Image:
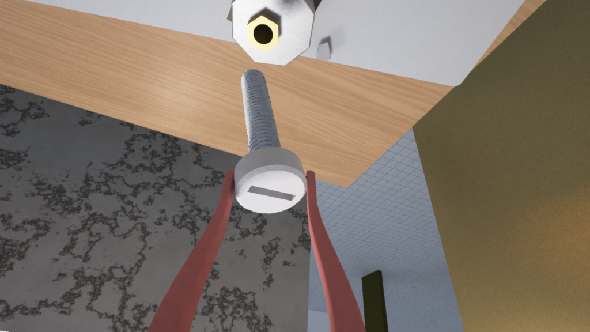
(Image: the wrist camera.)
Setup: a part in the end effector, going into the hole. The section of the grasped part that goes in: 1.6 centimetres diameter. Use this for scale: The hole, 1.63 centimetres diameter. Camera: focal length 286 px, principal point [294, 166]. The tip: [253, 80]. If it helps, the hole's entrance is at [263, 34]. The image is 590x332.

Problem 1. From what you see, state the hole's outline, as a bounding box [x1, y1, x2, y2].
[253, 23, 273, 44]
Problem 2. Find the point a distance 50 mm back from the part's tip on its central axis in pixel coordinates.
[261, 126]
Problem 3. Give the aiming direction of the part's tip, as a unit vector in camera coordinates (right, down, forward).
[-0.18, -0.70, 0.69]
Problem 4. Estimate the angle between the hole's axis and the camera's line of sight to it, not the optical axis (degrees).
21.4°
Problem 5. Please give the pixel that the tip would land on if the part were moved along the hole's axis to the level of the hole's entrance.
[262, 37]
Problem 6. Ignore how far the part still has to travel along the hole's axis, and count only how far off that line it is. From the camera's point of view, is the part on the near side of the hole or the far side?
The far side.
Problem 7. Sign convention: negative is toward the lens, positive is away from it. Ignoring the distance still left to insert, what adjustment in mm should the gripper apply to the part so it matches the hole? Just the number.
-2.4
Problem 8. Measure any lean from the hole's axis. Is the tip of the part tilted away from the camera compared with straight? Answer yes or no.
yes
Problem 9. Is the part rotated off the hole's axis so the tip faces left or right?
left
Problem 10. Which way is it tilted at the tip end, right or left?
left
